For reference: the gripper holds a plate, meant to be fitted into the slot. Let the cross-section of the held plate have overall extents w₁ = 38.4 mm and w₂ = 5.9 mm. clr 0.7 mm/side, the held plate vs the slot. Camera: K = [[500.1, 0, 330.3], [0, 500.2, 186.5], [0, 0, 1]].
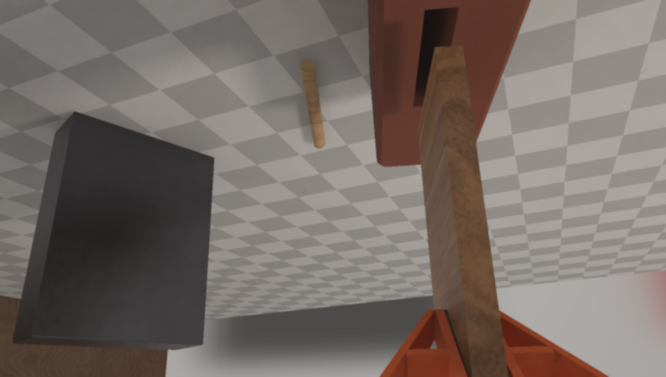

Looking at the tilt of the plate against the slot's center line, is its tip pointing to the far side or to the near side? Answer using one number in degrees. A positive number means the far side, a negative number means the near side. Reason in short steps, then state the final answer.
Tip at (436, 93)
50 mm back along its center line: (459, 297)
If it were straight, that would be at (465, 295)
The difference has a component of 1.2 px to the far side
At about 0.85 px/mm, that's 1.2 / 0.85 = 1.4 mm
Its rear end leans asin(1.4 / 50) = 2° that way, so its tip points to the near side
=> -2
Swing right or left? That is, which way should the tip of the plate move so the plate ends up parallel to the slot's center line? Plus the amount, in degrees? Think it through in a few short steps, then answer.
Tip at (436, 93)
50 mm back along its center line: (459, 297)
If it were straight, that would be at (465, 295)
The difference has a component of 6.3 px left
At about 4.86 px/mm, that's 6.3 / 4.86 = 1.3 mm
Its rear end leans asin(1.3 / 50) = 1° that way, so its tip points right
=> 1 degree left
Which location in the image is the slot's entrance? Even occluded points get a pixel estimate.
(432, 64)
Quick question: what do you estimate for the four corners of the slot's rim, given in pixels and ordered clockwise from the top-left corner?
(424, 10), (458, 7), (438, 105), (412, 107)
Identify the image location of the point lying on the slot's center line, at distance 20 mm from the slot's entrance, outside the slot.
(442, 133)
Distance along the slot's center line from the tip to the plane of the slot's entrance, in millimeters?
8.8 mm
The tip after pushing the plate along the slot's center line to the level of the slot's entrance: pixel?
(432, 64)
